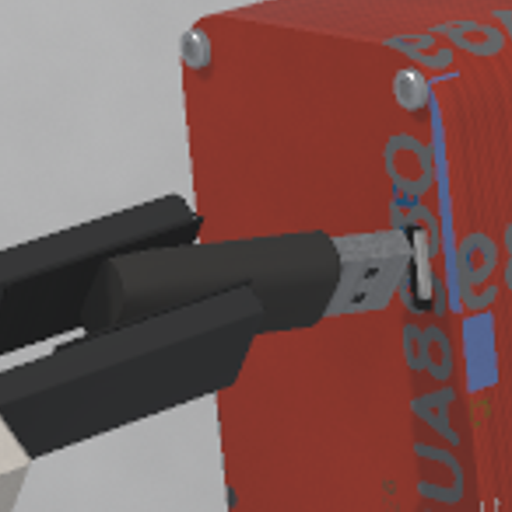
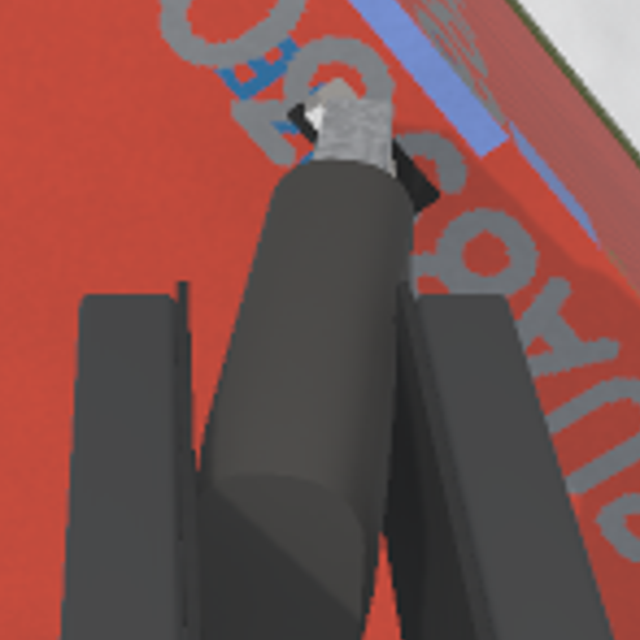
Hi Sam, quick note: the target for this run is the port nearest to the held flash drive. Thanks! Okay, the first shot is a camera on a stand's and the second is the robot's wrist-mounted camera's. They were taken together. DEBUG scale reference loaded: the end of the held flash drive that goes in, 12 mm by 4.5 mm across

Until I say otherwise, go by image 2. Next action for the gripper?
Tilt the held flash drive's back end 9 degrees right and 3 degrees farther from the camera, pivoting on its leading end. Turn it 39 degrees counterclockwise, as seen from its back end. Move the held flash drive 0.8 mm right. Then slide it straight in.
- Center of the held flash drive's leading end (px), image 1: [394, 268]
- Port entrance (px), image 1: [418, 268]
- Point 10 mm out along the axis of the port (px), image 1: [360, 286]
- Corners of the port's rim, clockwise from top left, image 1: [404, 223], [425, 228], [433, 312], [412, 307]
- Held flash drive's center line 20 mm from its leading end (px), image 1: [266, 284]
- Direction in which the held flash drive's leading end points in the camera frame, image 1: [0.77, -0.03, 0.64]
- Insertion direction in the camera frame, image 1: [0.69, -0.16, 0.71]
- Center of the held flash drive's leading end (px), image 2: [356, 176]
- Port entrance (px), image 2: [364, 155]
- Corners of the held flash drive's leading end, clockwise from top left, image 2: [327, 94], [394, 100], [384, 256], [320, 250]
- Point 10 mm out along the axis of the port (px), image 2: [377, 225]
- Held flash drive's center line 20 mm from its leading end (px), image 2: [326, 326]
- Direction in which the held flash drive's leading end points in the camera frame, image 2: [0.19, -0.38, 0.90]
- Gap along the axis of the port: 3.7 mm
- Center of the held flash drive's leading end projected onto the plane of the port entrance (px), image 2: [352, 151]
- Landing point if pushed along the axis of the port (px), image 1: [416, 262]
